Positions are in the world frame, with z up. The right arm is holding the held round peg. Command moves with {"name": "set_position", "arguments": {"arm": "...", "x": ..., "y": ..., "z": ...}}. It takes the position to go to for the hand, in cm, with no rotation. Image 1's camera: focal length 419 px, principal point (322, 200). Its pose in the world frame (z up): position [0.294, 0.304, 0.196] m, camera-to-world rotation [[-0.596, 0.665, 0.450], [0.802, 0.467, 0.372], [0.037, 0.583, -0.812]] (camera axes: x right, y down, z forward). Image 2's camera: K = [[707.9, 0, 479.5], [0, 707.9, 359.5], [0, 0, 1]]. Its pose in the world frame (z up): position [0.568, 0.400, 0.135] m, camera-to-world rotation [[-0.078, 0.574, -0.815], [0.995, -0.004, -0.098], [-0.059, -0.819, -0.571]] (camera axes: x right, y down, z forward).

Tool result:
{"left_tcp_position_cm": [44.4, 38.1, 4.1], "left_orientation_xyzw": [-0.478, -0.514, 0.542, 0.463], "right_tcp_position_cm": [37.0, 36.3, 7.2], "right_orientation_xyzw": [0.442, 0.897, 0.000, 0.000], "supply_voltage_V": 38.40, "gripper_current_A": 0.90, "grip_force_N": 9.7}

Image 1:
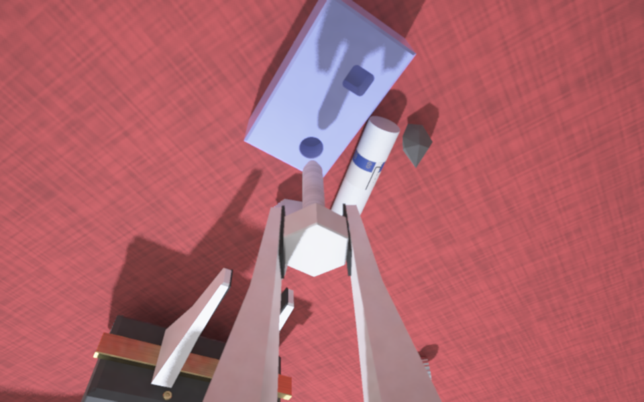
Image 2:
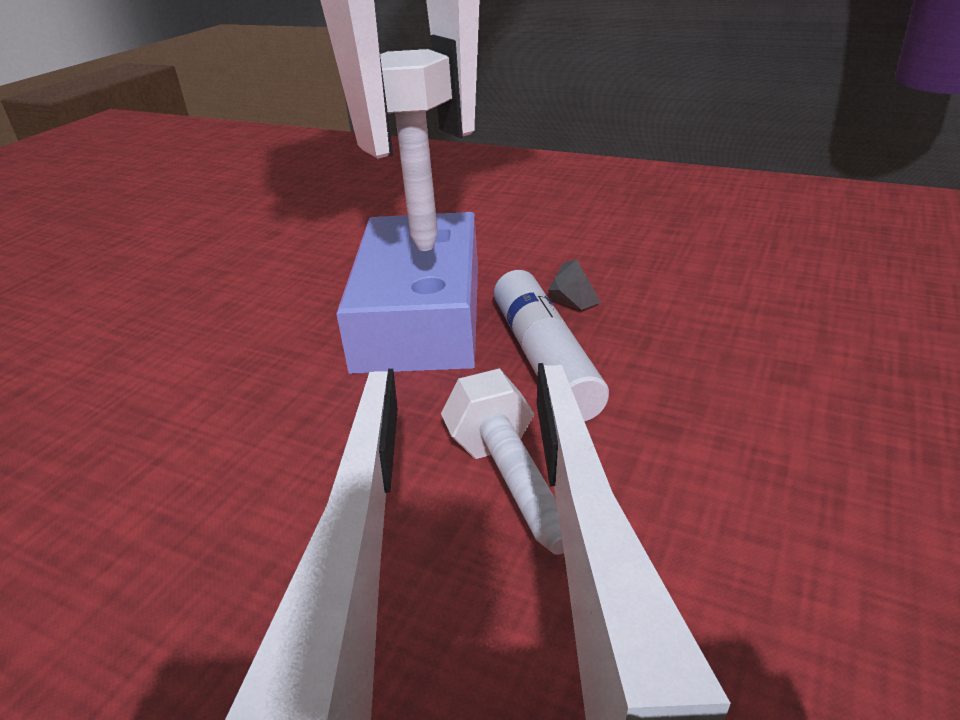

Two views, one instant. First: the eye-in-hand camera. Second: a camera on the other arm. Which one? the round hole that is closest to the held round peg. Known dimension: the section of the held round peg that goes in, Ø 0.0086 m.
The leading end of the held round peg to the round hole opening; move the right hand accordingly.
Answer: {"name": "set_position", "arguments": {"arm": "right", "x": 36.9, "y": 36.2, "z": 5.8}}
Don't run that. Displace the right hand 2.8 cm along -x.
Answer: {"name": "set_position", "arguments": {"arm": "right", "x": 34.2, "y": 36.3, "z": 7.2}}
